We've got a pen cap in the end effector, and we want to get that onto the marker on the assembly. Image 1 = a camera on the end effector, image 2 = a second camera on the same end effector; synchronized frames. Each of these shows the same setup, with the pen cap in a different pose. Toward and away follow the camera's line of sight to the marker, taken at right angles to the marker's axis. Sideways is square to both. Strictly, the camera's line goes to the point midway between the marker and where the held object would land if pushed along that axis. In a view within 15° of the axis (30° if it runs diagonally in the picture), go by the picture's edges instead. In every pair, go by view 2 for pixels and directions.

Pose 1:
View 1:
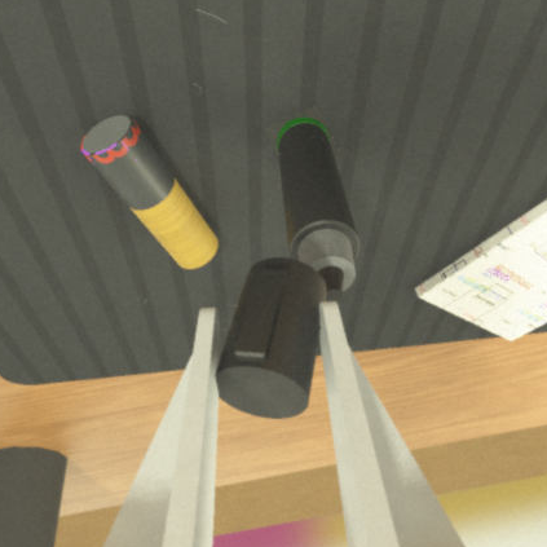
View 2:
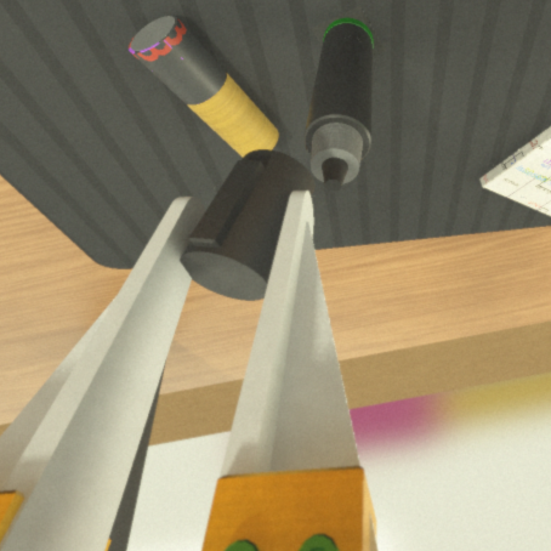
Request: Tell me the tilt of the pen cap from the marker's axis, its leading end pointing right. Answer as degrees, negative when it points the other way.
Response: +12
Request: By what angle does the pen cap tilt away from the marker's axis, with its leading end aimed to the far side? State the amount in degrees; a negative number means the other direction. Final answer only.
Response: -9
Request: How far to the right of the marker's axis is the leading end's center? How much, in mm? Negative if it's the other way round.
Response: -14.2
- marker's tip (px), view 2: (333, 185)

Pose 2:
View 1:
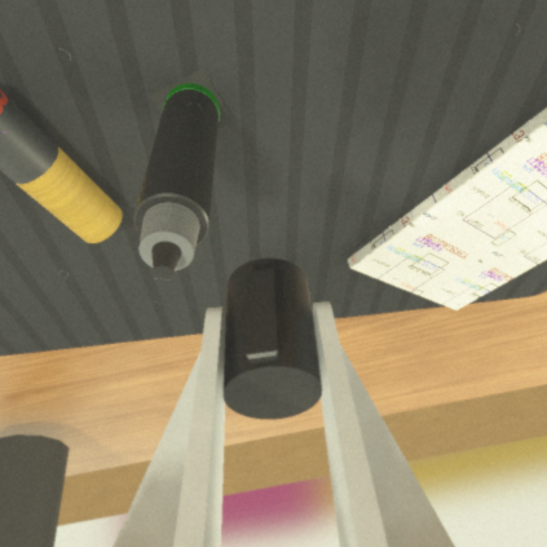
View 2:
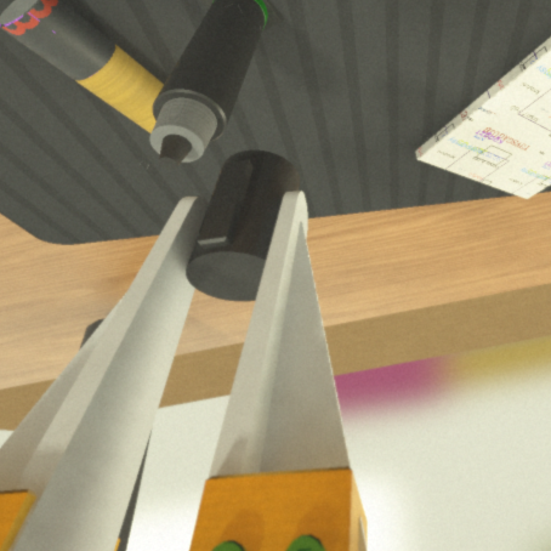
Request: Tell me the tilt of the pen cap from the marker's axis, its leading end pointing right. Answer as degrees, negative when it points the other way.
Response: 0
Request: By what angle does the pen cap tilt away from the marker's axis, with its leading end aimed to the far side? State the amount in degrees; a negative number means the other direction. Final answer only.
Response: 0
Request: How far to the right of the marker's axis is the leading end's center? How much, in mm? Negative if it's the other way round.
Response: +22.0
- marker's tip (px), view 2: (168, 163)

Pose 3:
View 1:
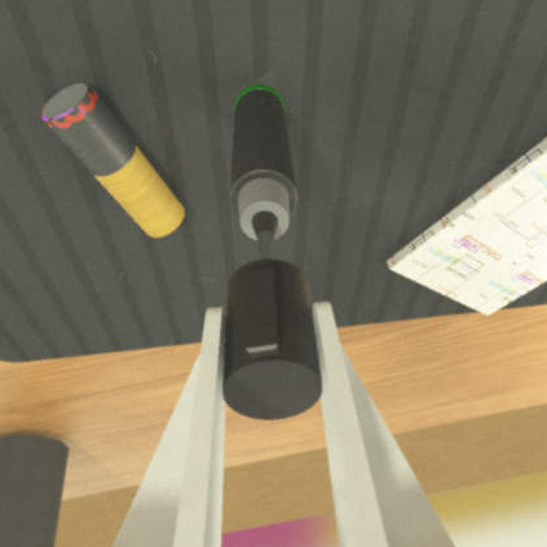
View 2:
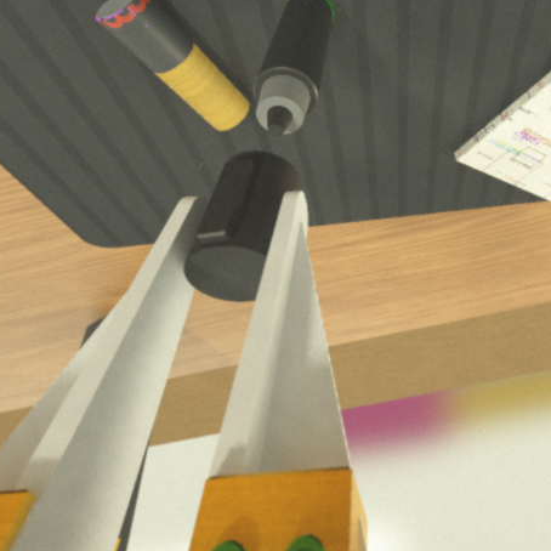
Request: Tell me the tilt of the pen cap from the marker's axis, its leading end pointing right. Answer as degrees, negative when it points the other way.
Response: 0
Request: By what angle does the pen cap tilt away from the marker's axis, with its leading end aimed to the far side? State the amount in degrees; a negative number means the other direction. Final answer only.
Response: 0
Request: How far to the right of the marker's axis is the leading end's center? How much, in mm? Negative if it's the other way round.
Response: 0.0
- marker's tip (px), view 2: (275, 130)

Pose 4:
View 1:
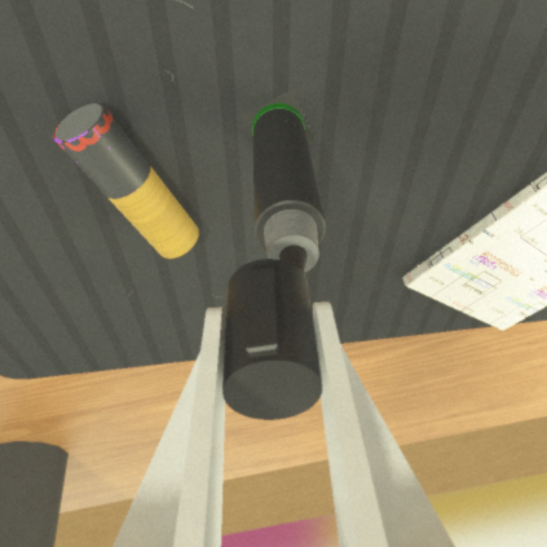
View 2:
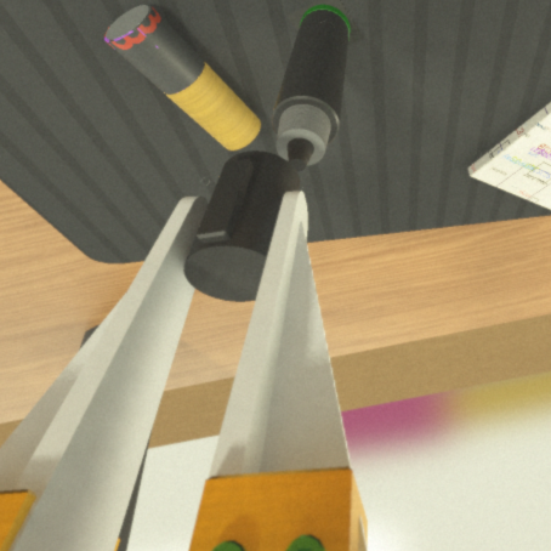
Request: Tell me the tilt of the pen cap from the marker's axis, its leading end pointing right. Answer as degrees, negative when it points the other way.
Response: 0
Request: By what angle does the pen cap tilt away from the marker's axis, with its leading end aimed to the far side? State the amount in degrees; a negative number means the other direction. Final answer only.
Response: 0
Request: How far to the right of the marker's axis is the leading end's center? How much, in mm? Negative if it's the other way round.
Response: -7.9
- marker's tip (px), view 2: (297, 165)

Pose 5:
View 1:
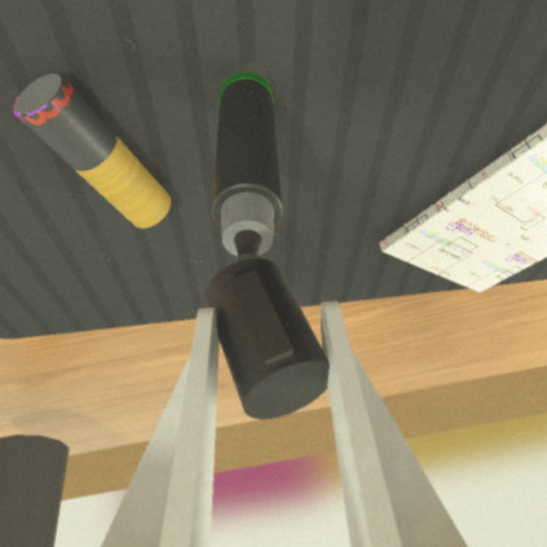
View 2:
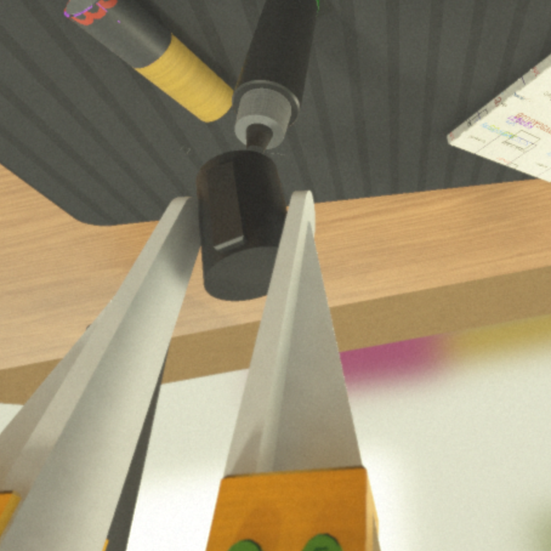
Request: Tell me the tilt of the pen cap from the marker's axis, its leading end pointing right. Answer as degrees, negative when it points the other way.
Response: -17
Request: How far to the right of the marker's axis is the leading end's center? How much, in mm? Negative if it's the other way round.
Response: -2.3
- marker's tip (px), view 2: (254, 151)
